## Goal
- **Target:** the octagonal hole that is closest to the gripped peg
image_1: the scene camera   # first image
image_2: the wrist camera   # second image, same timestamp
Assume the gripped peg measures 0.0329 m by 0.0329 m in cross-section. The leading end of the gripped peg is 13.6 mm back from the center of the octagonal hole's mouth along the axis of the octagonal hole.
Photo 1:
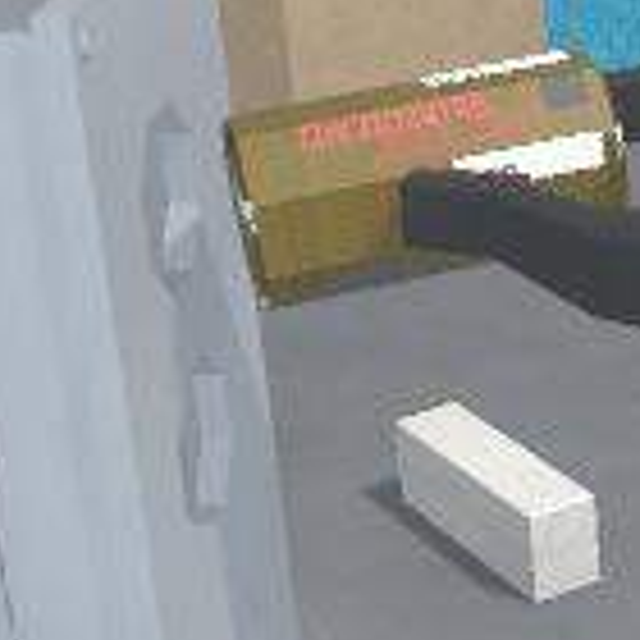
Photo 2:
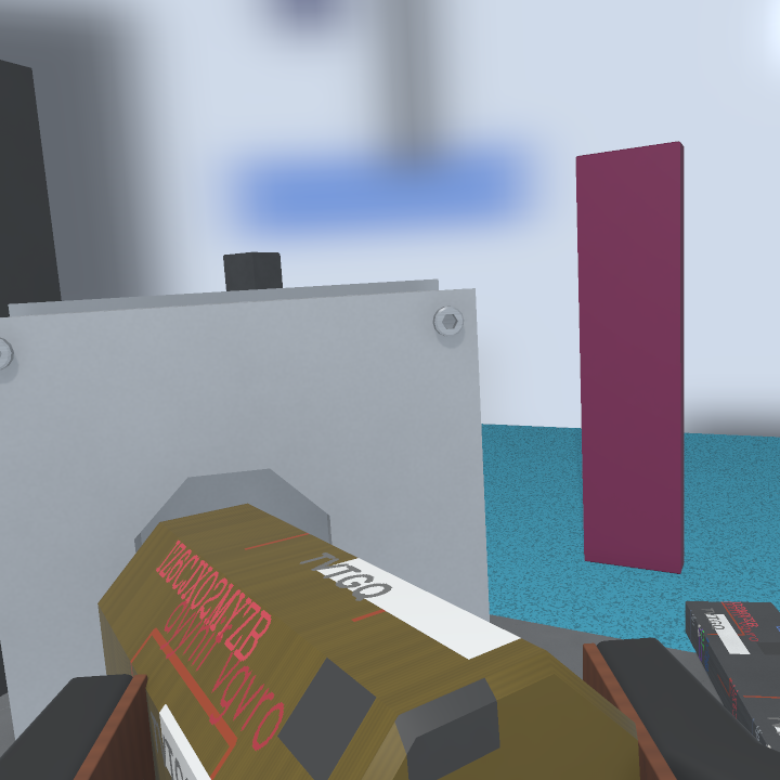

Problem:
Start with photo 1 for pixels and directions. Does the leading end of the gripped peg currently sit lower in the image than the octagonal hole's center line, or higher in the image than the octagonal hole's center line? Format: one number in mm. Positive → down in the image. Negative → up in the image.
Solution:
3
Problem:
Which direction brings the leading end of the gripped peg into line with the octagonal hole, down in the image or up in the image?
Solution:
up
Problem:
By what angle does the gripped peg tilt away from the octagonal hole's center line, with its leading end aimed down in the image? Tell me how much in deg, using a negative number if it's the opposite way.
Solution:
10
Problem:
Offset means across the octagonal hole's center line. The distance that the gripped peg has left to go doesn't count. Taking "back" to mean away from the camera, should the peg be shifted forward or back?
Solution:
back
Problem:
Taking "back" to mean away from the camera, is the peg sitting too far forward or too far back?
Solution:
too far forward
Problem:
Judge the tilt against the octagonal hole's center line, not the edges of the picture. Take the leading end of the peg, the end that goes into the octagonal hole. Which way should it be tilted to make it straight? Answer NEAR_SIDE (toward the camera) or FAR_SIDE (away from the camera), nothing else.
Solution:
FAR_SIDE
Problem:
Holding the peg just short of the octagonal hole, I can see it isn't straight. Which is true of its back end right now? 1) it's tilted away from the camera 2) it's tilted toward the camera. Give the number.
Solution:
1
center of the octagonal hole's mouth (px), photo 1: (171, 198)
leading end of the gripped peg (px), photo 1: (240, 215)
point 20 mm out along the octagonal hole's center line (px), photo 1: (279, 196)
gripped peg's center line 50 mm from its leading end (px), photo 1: (509, 160)
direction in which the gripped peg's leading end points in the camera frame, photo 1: [-0.96, 0.21, -0.19]
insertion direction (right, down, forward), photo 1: [-0.99, 0.02, 0.12]
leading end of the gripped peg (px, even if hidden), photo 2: (213, 613)
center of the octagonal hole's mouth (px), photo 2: (238, 564)
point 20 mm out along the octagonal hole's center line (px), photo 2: (235, 616)
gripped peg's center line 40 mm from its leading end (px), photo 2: (330, 729)
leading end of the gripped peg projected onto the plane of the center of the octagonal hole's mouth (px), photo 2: (218, 579)
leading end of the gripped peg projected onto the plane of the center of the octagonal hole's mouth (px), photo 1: (167, 216)
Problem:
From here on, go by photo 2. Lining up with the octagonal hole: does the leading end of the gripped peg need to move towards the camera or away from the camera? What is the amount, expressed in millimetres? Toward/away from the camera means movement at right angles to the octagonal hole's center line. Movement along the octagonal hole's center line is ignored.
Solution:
towards, 3 mm
